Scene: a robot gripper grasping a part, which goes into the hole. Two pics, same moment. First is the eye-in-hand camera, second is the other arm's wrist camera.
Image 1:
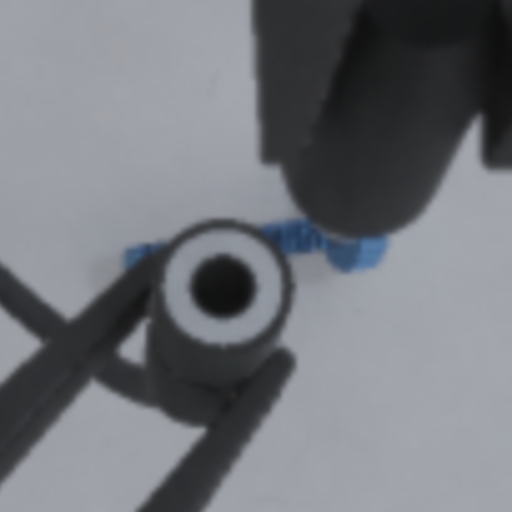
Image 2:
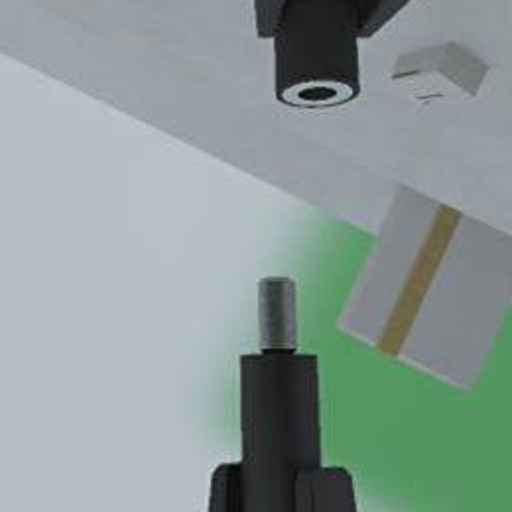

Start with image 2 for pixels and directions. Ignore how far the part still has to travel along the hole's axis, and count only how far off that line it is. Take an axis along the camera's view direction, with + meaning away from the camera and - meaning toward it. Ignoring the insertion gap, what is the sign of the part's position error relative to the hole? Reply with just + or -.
+
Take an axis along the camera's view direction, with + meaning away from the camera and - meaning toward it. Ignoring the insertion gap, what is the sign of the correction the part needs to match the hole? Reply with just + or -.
-
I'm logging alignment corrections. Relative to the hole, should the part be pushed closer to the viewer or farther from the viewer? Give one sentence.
It should be pushed closer to the viewer.
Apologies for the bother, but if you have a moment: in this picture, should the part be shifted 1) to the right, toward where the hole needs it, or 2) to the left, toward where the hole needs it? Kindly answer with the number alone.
1
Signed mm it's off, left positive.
6.8 mm
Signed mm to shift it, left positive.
-6.8 mm
